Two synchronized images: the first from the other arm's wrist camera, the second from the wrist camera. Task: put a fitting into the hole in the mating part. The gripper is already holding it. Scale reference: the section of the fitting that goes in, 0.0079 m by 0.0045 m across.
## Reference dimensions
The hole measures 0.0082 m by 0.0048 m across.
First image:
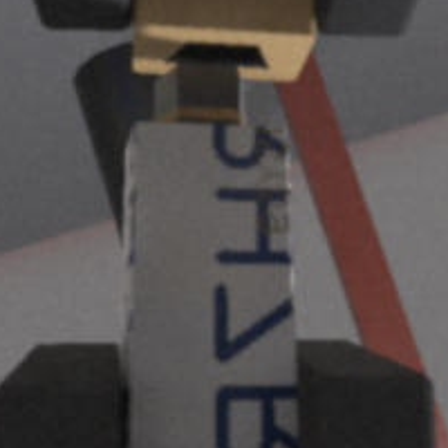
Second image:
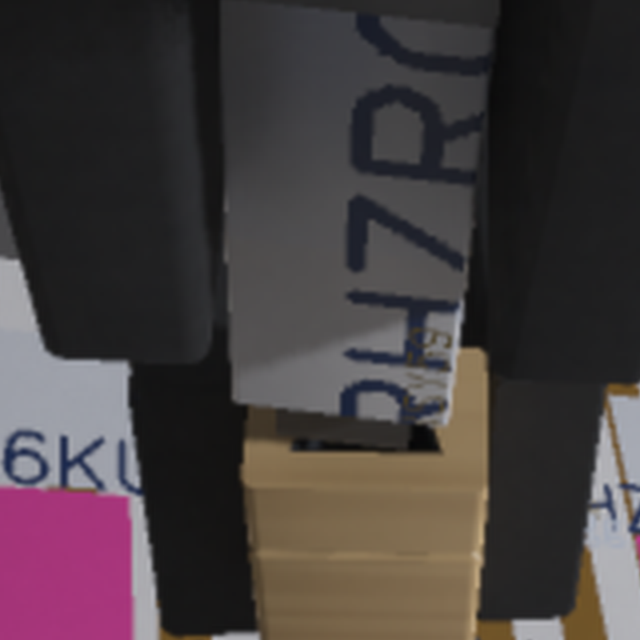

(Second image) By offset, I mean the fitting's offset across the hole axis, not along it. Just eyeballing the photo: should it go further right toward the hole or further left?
It should go further right.

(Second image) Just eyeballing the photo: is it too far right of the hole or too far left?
It's too far left.

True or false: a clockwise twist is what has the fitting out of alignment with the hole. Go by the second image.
True

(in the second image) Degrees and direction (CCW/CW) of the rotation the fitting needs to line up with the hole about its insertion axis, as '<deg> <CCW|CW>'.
5 CCW

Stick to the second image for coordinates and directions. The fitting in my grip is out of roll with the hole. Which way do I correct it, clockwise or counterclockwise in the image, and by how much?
Counterclockwise, by 5°.

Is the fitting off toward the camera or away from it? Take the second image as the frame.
toward

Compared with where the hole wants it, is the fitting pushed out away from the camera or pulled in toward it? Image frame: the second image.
Pulled in

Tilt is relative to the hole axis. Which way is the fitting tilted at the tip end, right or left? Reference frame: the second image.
Left

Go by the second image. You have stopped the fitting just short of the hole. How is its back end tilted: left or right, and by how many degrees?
Right, 2°
